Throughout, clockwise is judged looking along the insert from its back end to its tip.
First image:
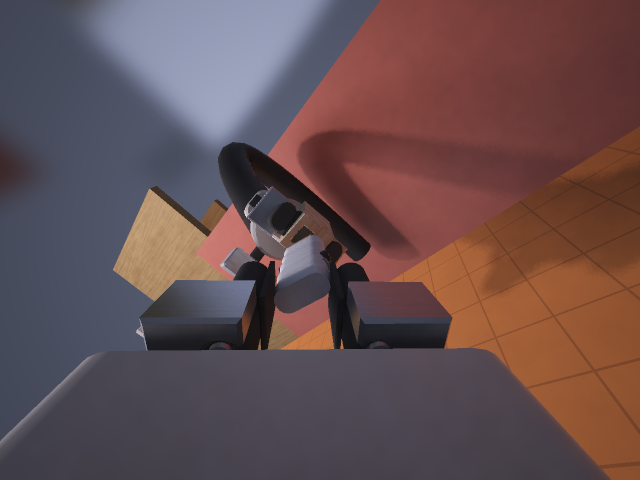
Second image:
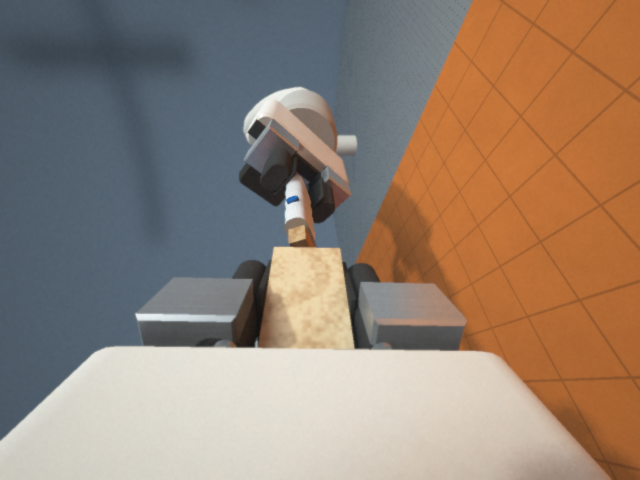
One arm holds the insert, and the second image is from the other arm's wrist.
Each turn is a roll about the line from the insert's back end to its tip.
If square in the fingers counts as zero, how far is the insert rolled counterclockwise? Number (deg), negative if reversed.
+31
